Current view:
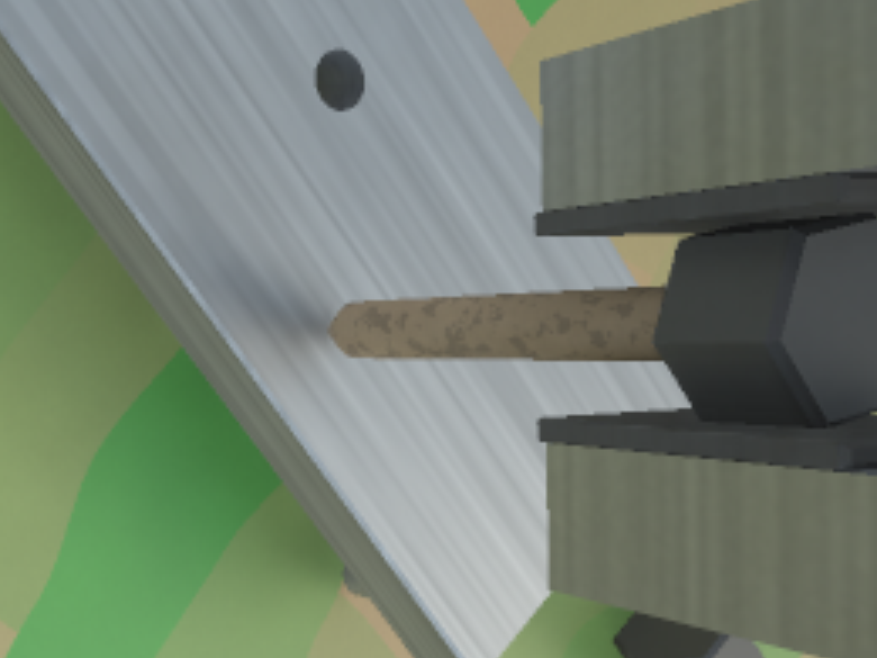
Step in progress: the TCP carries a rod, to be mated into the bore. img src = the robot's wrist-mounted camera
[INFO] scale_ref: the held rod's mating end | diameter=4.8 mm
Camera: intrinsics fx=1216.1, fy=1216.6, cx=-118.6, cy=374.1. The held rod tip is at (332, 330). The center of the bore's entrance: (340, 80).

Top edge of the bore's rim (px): (336, 49)
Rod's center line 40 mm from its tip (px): (824, 320)
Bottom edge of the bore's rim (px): (343, 111)
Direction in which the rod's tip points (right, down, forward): [-0.34, -0.02, 0.94]
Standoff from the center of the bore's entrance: 0.2 mm
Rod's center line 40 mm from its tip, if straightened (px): (824, 320)
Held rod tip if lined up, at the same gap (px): (341, 79)
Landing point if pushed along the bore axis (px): (331, 330)
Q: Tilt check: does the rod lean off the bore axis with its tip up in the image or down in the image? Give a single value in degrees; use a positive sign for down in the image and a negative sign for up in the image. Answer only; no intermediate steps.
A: 0
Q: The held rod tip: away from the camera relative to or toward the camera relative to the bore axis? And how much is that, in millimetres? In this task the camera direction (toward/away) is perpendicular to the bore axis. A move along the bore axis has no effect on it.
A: Toward, 4.3 mm
